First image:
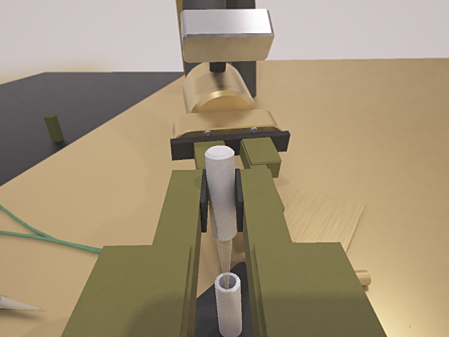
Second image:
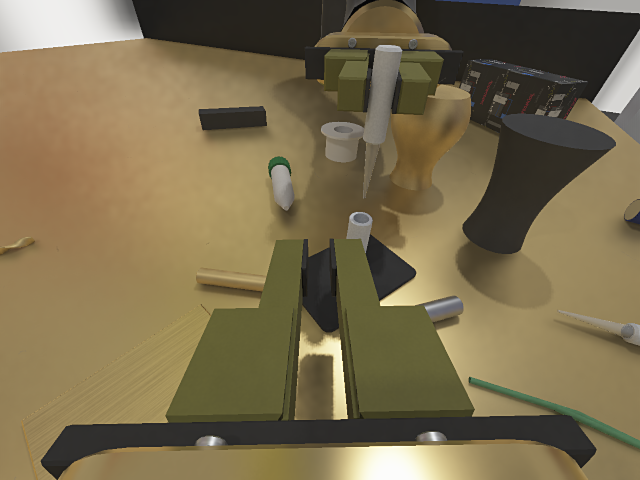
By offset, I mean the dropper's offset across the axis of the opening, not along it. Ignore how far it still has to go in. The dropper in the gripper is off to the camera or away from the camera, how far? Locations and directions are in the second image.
Away from the camera, 9.4 mm.
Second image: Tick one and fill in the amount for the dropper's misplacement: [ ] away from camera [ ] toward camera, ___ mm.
Away from camera, 9.4 mm
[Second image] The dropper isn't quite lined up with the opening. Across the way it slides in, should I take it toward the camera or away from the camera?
toward
